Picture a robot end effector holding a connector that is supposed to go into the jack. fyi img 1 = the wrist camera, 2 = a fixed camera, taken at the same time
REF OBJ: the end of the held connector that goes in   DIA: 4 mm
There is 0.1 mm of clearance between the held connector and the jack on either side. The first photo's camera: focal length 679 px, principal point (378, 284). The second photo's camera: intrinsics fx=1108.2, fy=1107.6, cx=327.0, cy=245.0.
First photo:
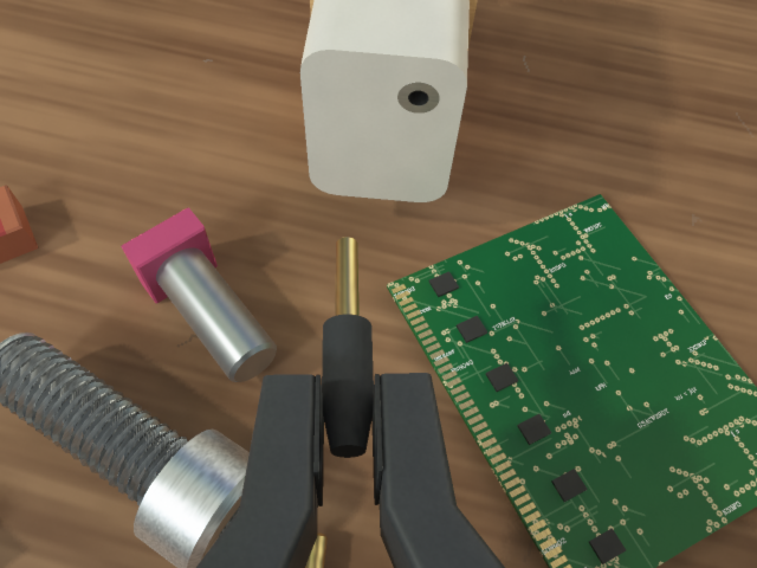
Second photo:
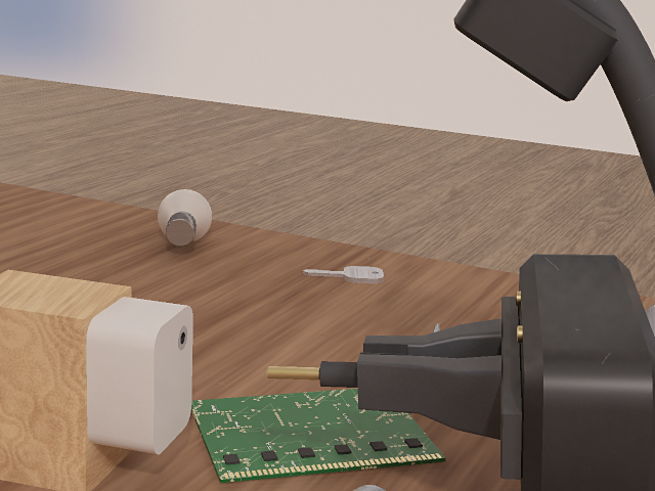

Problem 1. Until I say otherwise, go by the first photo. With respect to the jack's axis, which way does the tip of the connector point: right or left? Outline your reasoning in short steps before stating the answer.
Tip at (346, 241)
30 mm back along its center line: (347, 392)
If it were straight, that would be at (326, 397)
The difference has a component of 21.3 px right
At about 6.3 px/mm, that's 21.3 / 6.3 = 3.4 mm
Its back end leans asin(3.4 / 30) = 7° that way, so its tip points left
So: Left

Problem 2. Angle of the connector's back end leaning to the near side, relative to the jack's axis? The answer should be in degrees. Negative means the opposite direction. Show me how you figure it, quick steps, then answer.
If it were straight, the connector would be seen about 57° from end-on
It's seen about 52° from end-on
Its back end leans 57 - 52 = 5° to the near side, so its tip points to the far side
So: 5

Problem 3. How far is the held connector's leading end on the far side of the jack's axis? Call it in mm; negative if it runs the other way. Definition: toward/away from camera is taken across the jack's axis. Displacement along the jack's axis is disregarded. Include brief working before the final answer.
The first photo: tip at (346, 241), jack at (418, 98)
The second photo: tip at (267, 372), jack at (182, 338)
Let g be the gap along the axis, d the offset away from the first photo's camera, and s the offset to the right in the first photo
s ≈ -10.8 mm
In the first photo it looks 25.9 mm out along the axis: 0.71 g + 0.71 d + 0.04 s = 25.9
In the second photo it looks 6.9 mm across the axis (down is positive): 0.93 d - 0.36 s = 6.9
Solving: g = 33.8 mm, d = 3.2 mm
So: 3.2
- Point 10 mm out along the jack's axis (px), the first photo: (415, 135)
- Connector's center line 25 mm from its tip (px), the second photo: (343, 374)
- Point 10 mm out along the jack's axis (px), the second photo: (210, 342)
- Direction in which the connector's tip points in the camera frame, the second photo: [-0.99, -0.01, 0.15]
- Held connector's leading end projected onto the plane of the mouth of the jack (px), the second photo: (169, 357)
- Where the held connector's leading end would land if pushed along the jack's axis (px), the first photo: (364, 103)
